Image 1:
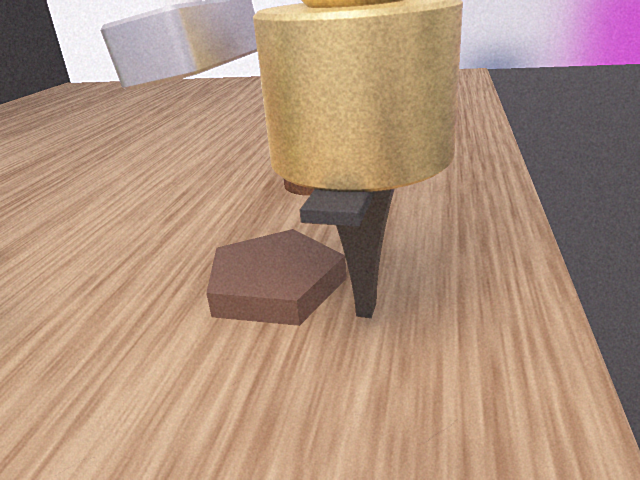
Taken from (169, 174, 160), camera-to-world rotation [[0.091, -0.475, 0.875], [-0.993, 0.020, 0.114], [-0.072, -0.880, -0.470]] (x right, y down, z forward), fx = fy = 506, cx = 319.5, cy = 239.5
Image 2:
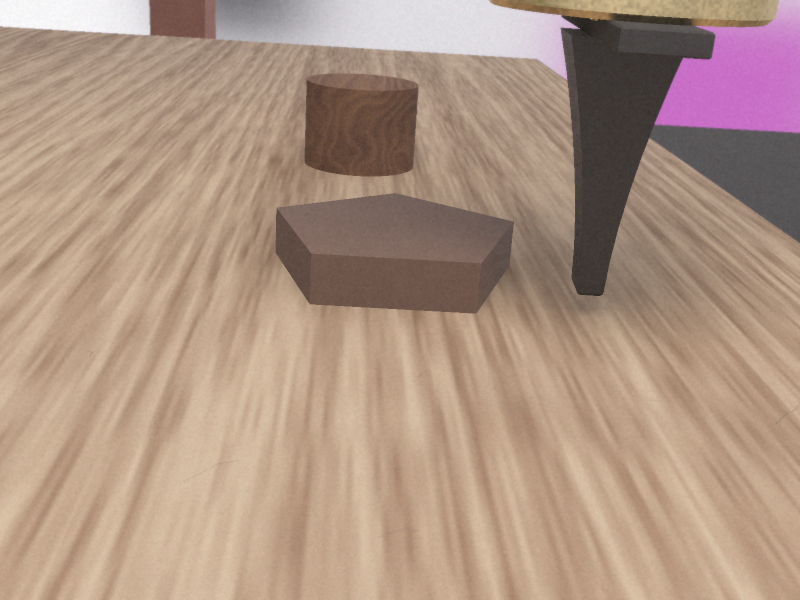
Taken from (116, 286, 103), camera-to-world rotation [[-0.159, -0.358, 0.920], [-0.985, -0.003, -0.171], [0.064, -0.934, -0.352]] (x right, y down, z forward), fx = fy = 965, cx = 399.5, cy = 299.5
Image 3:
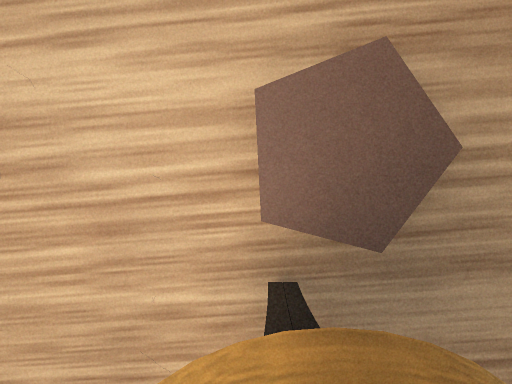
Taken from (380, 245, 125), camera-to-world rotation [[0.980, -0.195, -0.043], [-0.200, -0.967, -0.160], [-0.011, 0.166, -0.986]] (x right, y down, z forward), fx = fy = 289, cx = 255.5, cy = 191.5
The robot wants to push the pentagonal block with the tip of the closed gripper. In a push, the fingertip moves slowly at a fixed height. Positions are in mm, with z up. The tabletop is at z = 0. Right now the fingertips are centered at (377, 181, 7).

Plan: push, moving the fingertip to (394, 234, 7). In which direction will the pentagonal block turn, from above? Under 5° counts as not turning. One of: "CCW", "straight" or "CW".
CW

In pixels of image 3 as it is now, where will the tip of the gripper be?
(298, 162)

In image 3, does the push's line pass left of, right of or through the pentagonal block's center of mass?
Left of it
